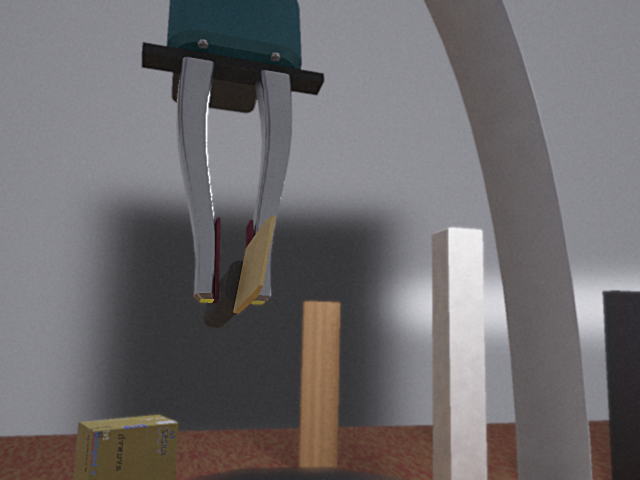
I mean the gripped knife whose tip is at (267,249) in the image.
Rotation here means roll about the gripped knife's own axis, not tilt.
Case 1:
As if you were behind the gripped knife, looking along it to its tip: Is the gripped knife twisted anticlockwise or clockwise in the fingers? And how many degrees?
Anticlockwise, 10 degrees
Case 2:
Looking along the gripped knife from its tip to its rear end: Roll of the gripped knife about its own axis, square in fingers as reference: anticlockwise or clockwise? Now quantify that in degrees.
Clockwise, 10 degrees
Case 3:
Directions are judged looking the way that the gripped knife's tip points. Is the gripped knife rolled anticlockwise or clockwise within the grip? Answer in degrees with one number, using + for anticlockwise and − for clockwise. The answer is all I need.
10
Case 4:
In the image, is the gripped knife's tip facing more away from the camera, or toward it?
Toward
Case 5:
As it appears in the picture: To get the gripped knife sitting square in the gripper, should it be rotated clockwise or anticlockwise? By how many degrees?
Anticlockwise, 10 degrees
